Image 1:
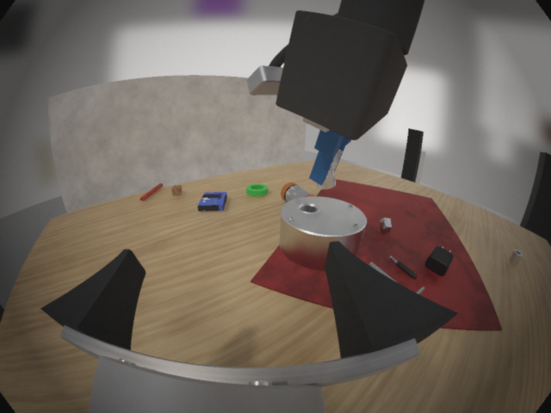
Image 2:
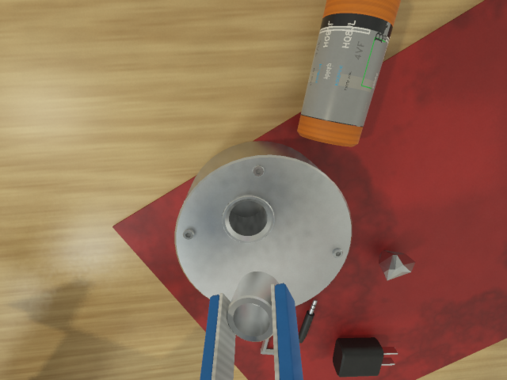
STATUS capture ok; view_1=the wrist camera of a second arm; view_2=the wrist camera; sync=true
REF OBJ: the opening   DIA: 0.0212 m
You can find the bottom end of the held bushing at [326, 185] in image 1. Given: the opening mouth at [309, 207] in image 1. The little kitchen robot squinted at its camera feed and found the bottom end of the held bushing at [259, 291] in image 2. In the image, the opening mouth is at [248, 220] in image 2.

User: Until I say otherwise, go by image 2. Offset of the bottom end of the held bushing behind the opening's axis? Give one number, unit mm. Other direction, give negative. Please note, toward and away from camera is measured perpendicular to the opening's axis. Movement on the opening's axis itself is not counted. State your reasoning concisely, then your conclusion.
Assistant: Image 2: leading end at [259, 291], opening at [248, 220]
Image 1: leading end at [326, 185], opening at [309, 207]
Let g be the gap along the axis, d the offset away from image 2's camera, and s the offset to the right in image 2
s ≈ 1.0 mm
In image 2 it looks 32.5 mm out along the axis: 0.44 g + 0.9 d - 0.01 s = 32.5
In image 1 it looks 25.4 mm out along the axis: 0.91 g - 0.25 d + 0.32 s = 25.4
Solving: g = 33.0 mm, d = 20.0 mm
=> +20.0
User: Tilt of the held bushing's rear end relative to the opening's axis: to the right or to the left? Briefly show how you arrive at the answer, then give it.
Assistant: Leading end at [259, 291]
10 mm back along its center line: [255, 305]
If it were straight, that would be at [261, 308]
The difference has a component of 5.5 px to the left
At about 2.4 px/mm, that's 5.5 / 2.4 = 2.3 mm
Its rear end leans asin(2.3 / 10) = 13° that way, so its leading end points to the right
=> Left
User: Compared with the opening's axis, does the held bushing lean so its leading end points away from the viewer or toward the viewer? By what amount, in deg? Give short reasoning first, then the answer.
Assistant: Leading end at [259, 291]
10 mm back along its center line: [255, 305]
If it were straight, that would be at [261, 308]
The difference has a component of 3.0 px toward the viewer
At about 1.91 px/mm, that's 3.0 / 1.91 = 1.6 mm
Its rear end leans asin(1.6 / 10) = 9° that way, so its leading end points away from the viewer
=> Away, 9°
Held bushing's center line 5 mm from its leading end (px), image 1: [325, 181]
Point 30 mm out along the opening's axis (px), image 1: [311, 183]
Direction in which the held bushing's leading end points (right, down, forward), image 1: [0.26, 0.87, 0.43]
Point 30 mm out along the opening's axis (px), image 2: [252, 250]
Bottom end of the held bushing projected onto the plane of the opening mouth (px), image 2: [254, 252]
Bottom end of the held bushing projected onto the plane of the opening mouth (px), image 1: [323, 213]
